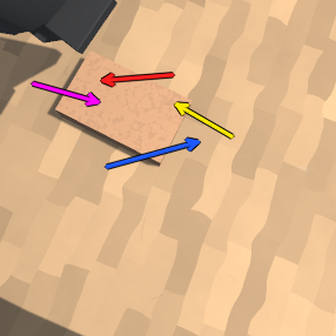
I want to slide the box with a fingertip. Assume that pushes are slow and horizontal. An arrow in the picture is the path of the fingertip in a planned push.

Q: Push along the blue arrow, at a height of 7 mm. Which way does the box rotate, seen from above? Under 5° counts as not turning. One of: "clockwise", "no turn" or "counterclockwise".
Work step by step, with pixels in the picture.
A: The push goes from (107, 166) to (197, 142).
In the picture, it goes mostly right.
The center of mass is at (124, 108).
The push's line passes below the center of mass.
Pushing right, below the center of mass, turns it counterclockwise.
Answer: counterclockwise
